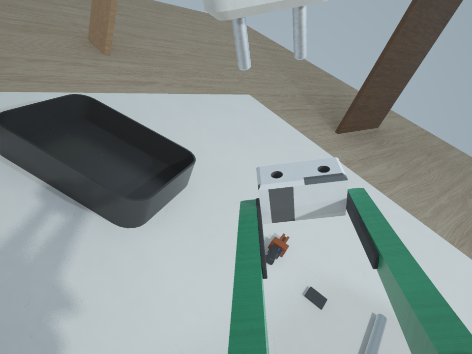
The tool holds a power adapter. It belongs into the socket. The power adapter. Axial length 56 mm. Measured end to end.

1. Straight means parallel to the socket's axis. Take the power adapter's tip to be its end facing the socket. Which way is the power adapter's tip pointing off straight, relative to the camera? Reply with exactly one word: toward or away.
away
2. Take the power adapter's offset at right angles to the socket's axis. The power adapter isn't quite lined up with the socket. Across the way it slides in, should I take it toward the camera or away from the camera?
toward
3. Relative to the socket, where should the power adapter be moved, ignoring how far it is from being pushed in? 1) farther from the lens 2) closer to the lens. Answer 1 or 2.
2
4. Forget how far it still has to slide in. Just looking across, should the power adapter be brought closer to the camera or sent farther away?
closer
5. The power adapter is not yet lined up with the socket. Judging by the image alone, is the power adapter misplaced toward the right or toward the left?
Toward the left
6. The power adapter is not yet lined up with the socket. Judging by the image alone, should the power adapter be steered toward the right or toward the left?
Toward the right
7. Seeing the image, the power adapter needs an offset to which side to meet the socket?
The right
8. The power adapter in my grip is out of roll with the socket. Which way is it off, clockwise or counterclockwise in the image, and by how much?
Counterclockwise, by 6°.
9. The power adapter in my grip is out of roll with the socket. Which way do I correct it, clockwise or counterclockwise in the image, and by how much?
Clockwise, by 6°.
